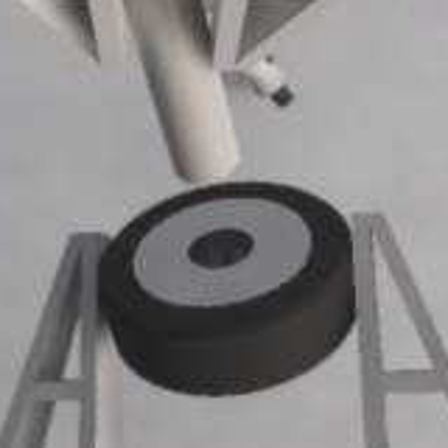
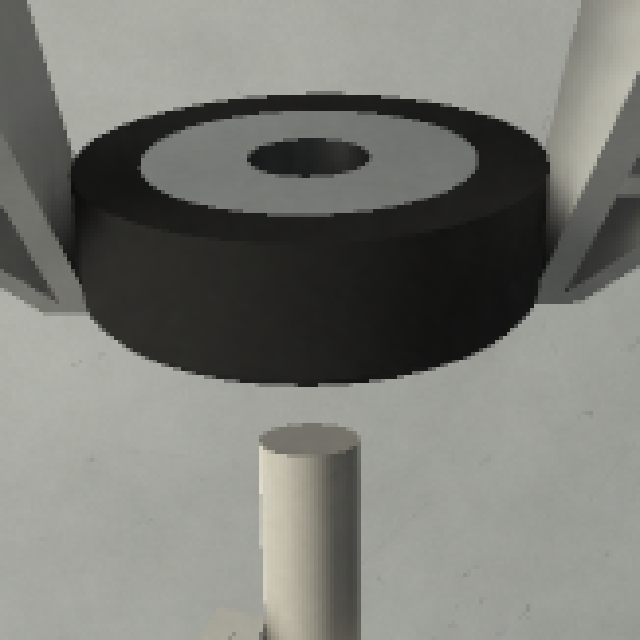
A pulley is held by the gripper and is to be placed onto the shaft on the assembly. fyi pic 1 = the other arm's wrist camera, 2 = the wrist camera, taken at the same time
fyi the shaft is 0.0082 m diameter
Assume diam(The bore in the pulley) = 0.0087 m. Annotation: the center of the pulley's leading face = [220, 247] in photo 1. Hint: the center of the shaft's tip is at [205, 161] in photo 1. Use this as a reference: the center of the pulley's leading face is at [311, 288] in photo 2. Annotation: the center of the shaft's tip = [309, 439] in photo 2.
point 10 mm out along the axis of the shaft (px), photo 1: [221, 218]
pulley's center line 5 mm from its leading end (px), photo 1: [227, 278]
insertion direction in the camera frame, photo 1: [-0.23, -0.72, -0.66]
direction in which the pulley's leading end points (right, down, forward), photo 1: [-0.20, -0.83, -0.52]
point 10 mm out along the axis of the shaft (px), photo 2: [306, 316]
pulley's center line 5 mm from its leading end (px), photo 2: [310, 223]
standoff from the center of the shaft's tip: 12.8 mm
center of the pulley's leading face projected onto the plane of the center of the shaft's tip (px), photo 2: [314, 449]
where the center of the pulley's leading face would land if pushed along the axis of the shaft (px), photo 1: [200, 175]

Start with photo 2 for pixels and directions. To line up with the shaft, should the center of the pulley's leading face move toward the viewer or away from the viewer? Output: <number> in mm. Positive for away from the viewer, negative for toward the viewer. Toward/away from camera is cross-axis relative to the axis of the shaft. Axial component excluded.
2.5

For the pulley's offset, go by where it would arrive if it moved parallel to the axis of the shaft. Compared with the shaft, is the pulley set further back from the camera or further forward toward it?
Further forward

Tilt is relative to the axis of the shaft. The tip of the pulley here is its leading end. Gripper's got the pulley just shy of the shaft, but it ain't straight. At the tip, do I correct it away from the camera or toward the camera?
Toward

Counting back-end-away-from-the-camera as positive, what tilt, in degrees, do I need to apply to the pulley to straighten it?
10 degrees

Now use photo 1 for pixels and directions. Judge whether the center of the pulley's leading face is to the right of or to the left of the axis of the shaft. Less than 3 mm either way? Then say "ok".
ok

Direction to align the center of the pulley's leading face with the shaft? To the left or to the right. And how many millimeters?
right, 1.1 mm

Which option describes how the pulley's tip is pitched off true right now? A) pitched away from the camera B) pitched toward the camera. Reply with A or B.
A

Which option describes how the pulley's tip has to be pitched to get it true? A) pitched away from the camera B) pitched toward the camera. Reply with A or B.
B

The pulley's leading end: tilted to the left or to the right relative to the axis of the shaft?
right

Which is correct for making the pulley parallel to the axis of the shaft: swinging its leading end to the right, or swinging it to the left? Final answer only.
left
